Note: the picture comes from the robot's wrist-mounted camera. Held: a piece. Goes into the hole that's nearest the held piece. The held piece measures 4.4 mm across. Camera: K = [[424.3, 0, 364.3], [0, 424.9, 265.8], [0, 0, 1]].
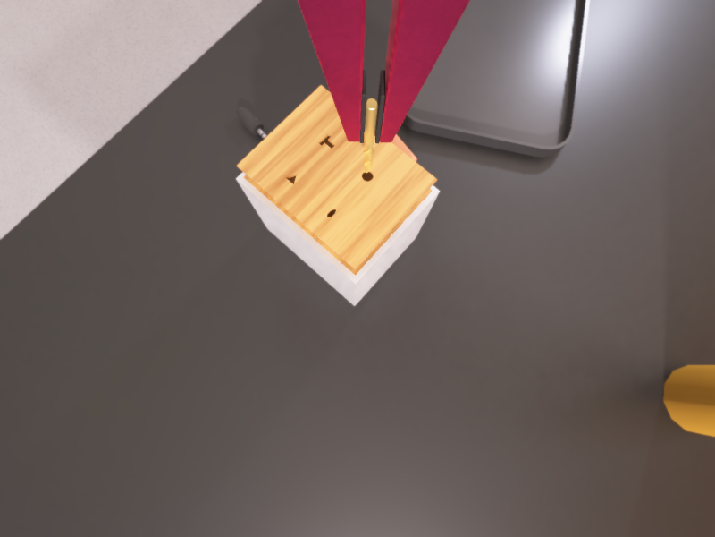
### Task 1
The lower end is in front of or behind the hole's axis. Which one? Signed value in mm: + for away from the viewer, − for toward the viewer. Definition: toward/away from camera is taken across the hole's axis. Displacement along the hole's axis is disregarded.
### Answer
-1.9
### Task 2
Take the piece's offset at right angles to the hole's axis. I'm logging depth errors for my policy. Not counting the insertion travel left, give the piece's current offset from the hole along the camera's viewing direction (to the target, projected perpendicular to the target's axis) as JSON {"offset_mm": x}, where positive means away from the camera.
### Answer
{"offset_mm": -1.9}
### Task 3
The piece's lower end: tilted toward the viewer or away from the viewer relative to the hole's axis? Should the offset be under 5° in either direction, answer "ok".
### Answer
ok
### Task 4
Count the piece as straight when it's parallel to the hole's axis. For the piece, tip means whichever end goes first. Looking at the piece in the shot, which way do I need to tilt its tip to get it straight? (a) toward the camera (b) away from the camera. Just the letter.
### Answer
a
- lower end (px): [367, 168]
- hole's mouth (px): [367, 175]
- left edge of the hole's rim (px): [361, 174]
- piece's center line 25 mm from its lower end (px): [369, 142]
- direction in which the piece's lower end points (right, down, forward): [-0.02, 0.19, 0.98]
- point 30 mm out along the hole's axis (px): [370, 144]
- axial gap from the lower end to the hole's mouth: 11.4 mm
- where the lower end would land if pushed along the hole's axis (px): [366, 178]
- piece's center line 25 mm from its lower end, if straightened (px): [369, 140]
